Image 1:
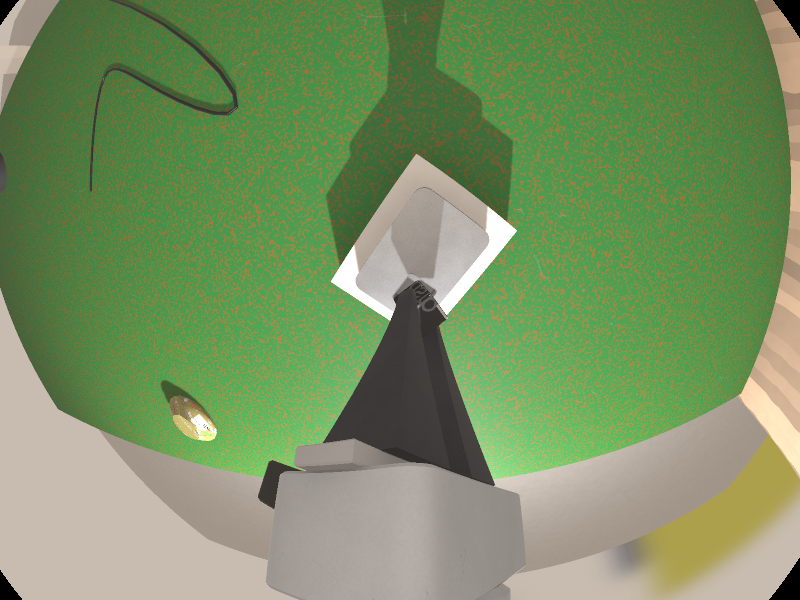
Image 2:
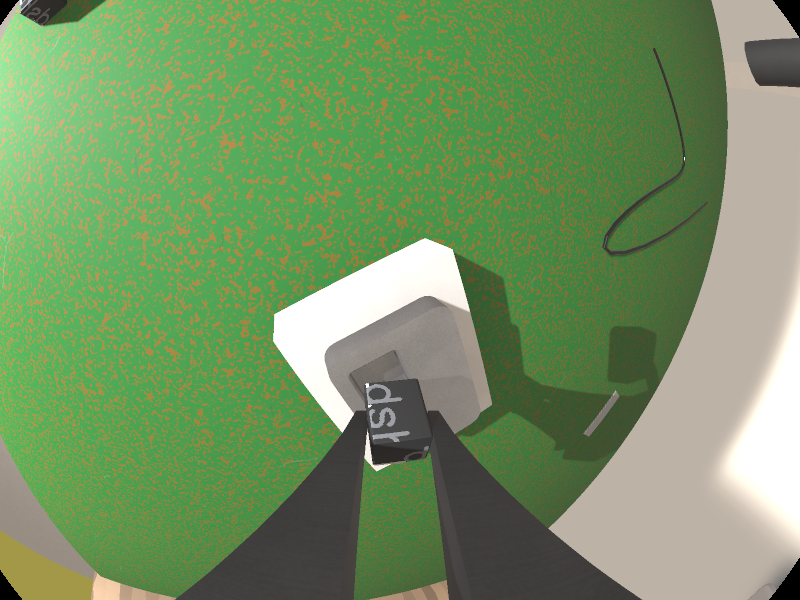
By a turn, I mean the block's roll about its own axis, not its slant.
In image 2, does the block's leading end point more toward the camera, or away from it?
Away
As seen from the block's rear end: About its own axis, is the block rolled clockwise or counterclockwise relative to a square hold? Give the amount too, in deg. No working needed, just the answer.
Clockwise, 2°
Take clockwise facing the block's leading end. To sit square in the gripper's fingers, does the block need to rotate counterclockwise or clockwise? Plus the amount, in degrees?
Clockwise, 2°
